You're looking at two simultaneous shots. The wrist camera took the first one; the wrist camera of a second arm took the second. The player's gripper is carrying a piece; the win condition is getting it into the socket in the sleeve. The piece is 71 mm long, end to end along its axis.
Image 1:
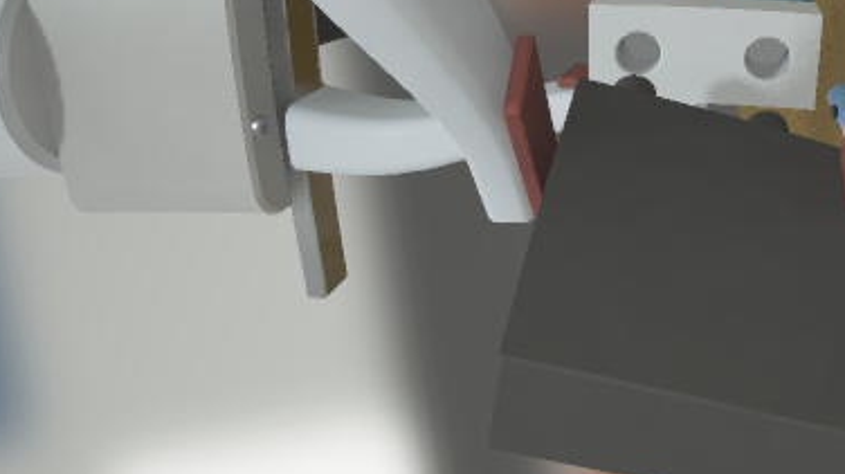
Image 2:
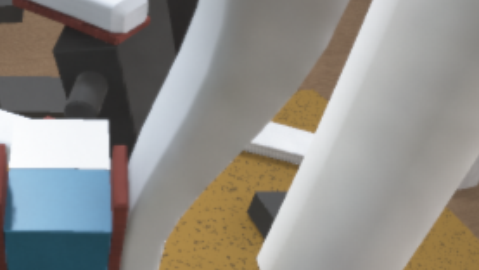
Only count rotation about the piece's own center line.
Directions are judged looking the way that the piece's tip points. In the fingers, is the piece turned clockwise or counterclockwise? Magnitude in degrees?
clockwise, 15 deg
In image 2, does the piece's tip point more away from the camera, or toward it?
toward
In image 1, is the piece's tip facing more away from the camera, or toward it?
away
